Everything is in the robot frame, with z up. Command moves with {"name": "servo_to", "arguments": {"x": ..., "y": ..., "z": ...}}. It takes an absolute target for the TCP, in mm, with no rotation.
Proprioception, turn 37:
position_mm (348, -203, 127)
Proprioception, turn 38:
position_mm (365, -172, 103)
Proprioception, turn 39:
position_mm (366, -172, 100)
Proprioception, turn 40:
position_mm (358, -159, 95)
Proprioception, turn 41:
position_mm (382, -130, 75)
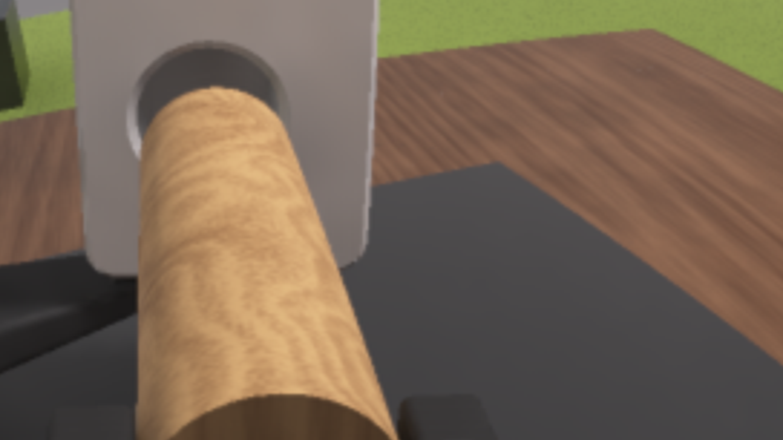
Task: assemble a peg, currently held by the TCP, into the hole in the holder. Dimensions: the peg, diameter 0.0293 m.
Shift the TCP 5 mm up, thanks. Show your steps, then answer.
Now at (382, -130, 75)
Move by (0, 0, 5)
x: 382 + 0 = 382
y: -130 + 0 = -130
z: 75 + 5 = 80
Answer: {"name": "servo_to", "arguments": {"x": 382, "y": -130, "z": 80}}
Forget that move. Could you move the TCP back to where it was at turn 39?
{"name": "servo_to", "arguments": {"x": 366, "y": -172, "z": 100}}
